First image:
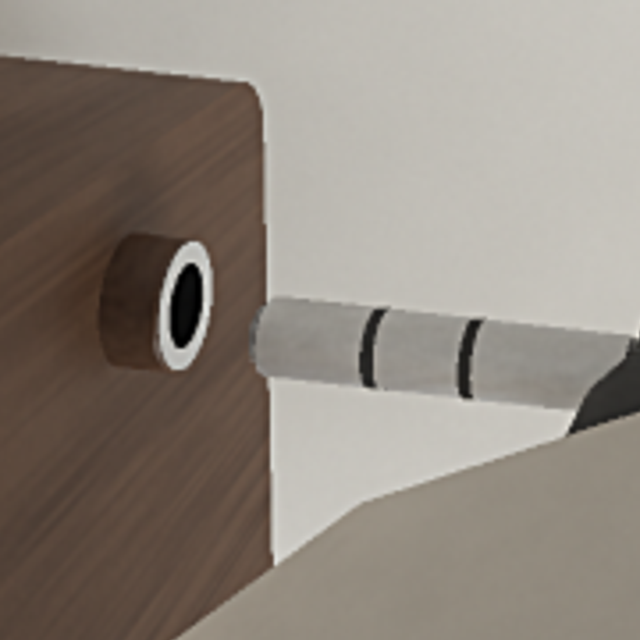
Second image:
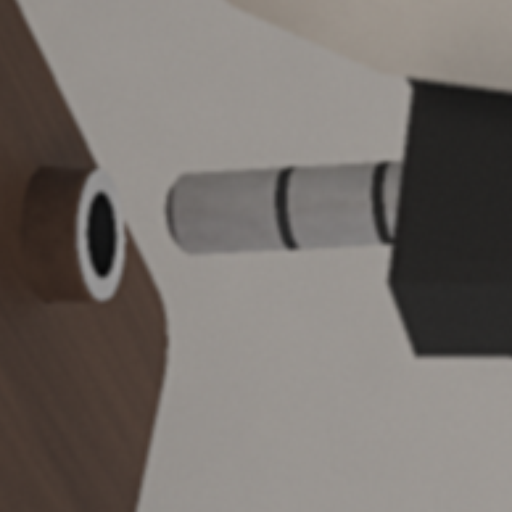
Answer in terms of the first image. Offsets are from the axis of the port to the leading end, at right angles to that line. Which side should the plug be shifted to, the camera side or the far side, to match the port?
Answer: The far side, 3 mm.
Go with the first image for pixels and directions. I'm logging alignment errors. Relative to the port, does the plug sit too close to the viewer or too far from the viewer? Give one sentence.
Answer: It sits too close to the viewer.
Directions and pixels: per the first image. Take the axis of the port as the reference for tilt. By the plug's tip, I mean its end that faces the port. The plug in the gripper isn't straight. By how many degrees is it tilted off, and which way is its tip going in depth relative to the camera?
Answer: 4°, tip away from the camera
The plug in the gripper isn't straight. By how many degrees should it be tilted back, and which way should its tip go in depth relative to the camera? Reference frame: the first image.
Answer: 4°, tip toward the camera
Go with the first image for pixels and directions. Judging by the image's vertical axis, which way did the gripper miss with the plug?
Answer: Down
